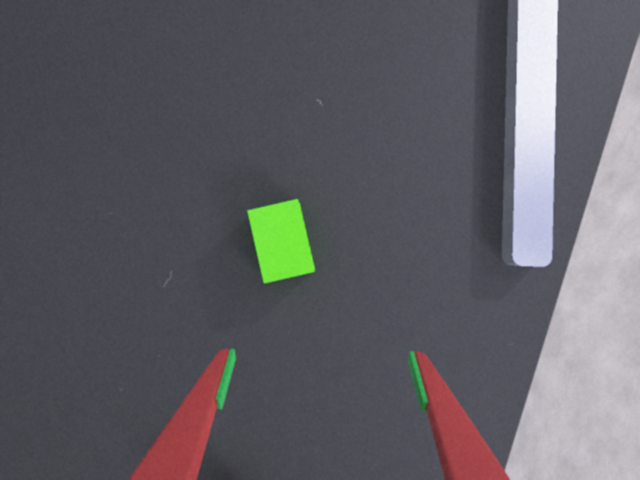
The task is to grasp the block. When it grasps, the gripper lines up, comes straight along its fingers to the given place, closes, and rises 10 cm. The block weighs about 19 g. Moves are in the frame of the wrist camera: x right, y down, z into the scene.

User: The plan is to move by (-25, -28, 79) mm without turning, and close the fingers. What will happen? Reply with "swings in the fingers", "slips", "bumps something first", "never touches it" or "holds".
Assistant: holds

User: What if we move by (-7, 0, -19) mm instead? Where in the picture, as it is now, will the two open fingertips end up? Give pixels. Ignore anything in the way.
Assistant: (201, 370) and (401, 373)

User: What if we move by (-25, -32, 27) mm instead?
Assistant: (190, 263) and (336, 264)

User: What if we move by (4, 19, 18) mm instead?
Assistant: (253, 385) and (407, 387)

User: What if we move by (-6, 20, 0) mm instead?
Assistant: (218, 408) and (392, 410)

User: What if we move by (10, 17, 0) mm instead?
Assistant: (263, 400) and (436, 402)

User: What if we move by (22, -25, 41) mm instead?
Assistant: (300, 276) and (435, 277)
